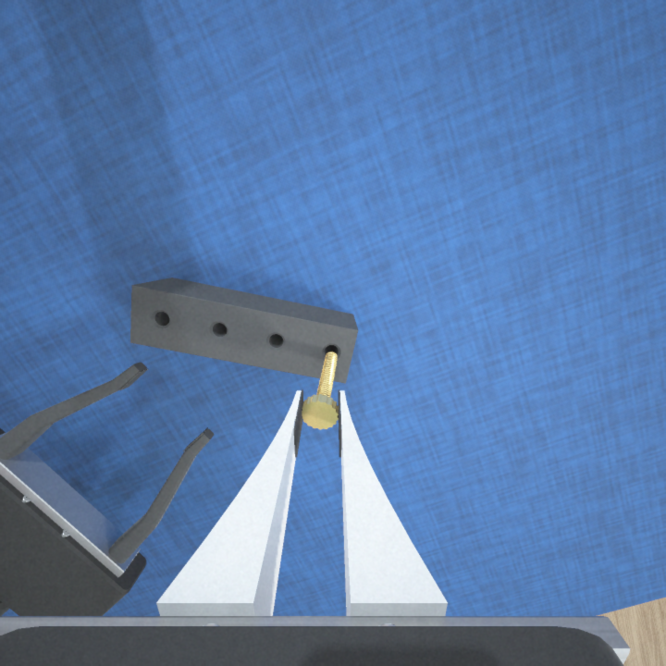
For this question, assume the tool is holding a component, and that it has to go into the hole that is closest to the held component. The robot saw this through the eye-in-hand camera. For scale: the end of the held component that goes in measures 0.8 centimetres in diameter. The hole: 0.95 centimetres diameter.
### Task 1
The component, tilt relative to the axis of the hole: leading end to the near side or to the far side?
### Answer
Near side
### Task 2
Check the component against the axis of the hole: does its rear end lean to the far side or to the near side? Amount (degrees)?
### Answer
Far side, 13.2°
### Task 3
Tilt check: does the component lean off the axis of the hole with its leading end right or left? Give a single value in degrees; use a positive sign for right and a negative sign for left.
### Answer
+6.1
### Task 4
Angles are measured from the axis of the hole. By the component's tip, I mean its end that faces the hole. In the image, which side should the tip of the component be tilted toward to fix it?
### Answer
Left
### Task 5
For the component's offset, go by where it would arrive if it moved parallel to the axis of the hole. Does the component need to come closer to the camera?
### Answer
Yes.
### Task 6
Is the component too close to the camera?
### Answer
No.
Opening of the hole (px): (331, 352)
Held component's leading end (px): (331, 356)
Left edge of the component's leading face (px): (325, 356)
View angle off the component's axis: 33.9°
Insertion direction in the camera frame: [0.00, -0.27, 0.96]
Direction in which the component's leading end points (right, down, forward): [0.11, -0.48, 0.87]
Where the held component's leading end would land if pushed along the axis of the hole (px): (331, 356)
